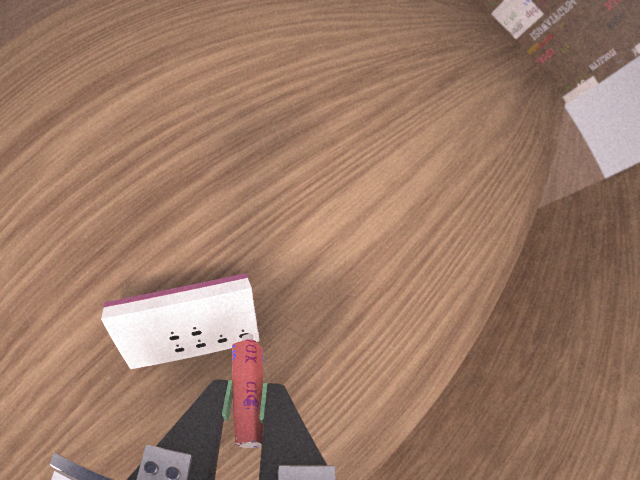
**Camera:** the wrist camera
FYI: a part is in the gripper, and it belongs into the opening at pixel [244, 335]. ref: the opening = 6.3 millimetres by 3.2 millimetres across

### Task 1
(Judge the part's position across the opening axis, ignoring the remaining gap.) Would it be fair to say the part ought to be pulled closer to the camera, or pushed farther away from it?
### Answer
pushed
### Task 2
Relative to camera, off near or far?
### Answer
Near
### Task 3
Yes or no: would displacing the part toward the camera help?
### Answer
No
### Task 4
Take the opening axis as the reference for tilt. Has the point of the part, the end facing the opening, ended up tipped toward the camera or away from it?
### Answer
Toward the camera
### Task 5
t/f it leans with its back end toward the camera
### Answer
false
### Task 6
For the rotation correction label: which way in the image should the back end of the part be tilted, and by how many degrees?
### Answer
Right, 15.8°
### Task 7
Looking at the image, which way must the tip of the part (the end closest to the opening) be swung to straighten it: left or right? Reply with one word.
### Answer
left
